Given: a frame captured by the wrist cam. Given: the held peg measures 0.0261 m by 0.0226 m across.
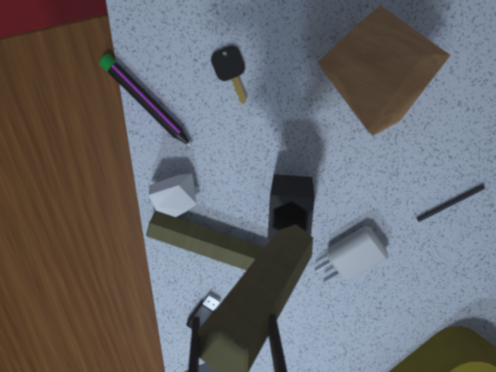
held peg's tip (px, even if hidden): [295, 242]
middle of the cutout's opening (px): [290, 219]
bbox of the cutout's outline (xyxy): [273, 202, 307, 235]
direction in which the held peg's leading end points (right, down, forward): [0.39, -0.32, 0.86]
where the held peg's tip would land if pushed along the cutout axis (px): [295, 219]
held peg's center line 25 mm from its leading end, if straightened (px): [295, 263]
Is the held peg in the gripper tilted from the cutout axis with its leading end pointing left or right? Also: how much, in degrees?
17° right
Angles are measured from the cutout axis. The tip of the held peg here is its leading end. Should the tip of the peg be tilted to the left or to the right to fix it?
The tip should be tilted to the left.
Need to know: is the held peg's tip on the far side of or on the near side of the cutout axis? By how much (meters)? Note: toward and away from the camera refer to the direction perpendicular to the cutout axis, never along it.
0.0003 m to the near side
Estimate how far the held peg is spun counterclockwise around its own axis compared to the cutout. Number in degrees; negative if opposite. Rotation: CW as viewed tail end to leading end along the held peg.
1
